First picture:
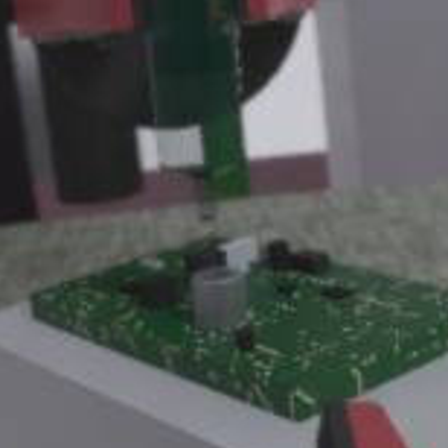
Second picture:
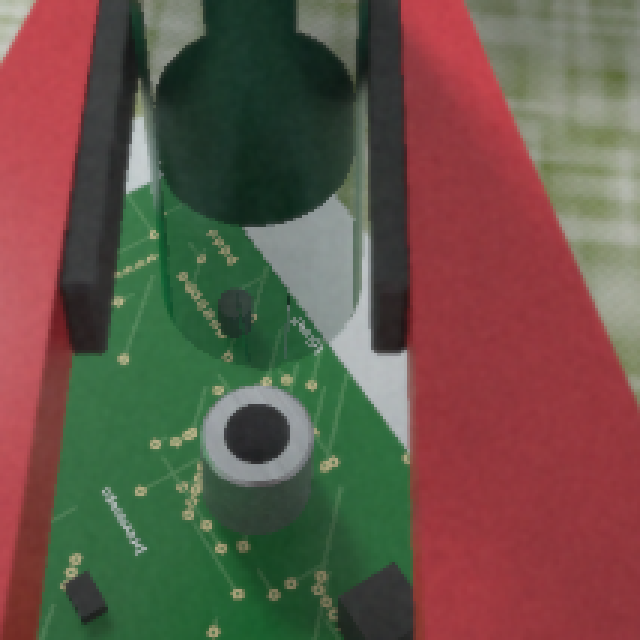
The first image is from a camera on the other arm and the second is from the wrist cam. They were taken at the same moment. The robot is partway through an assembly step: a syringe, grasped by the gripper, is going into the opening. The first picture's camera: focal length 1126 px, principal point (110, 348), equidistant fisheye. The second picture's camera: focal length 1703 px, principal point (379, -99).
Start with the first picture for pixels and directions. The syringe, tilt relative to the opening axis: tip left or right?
left

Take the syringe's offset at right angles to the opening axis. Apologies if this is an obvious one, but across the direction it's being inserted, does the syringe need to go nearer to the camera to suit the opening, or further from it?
further

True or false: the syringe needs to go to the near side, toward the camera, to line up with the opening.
False
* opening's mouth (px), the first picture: (216, 274)
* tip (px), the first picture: (207, 219)
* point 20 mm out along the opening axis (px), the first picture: (205, 178)
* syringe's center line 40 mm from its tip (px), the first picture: (189, 18)
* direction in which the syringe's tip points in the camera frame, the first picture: [0.10, 0.94, 0.34]
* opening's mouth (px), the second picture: (257, 432)
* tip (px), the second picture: (266, 352)
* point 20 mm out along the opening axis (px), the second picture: (258, 314)
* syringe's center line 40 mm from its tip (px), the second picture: (252, 62)
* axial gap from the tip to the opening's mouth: 12.0 mm
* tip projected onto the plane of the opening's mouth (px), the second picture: (264, 421)
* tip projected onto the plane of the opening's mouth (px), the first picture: (213, 276)
